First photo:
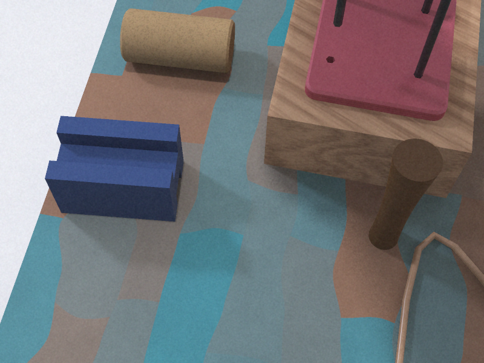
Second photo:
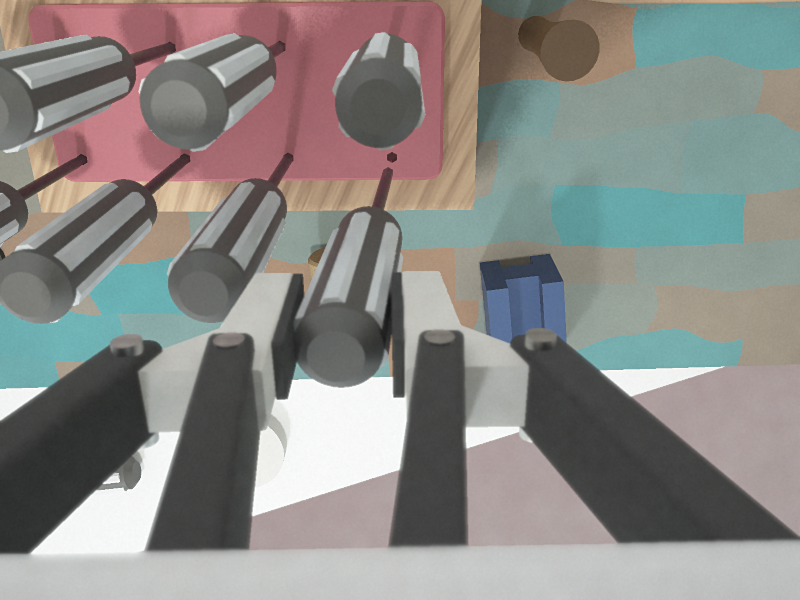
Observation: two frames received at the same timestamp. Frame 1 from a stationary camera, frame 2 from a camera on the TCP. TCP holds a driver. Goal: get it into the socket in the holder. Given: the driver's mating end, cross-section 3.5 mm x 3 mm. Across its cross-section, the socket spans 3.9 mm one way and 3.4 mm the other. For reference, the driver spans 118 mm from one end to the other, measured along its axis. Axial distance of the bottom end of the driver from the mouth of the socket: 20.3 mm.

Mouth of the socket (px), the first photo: (330, 59)
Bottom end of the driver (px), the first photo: (337, 24)
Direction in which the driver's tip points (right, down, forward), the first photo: [-0.01, 0.53, 0.85]
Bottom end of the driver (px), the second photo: (388, 172)
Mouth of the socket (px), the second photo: (392, 157)
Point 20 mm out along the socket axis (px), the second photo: (390, 172)
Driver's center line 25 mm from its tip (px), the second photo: (381, 195)
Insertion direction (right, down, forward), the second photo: [0.01, -0.42, 0.91]
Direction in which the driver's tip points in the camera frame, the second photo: [0.06, -0.42, 0.90]
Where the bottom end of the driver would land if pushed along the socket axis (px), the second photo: (389, 157)
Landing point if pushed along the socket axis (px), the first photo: (331, 58)
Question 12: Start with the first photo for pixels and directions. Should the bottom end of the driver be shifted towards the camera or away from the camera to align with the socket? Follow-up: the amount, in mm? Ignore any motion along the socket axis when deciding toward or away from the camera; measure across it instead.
0.9 mm towards
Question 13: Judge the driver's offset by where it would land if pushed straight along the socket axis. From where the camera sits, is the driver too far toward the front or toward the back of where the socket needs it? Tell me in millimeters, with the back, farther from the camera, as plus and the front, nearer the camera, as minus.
+0.9 mm
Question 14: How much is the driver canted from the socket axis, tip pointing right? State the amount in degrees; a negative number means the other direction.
0
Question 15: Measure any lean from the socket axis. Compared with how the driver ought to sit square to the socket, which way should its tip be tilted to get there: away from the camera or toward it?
Away from the camera
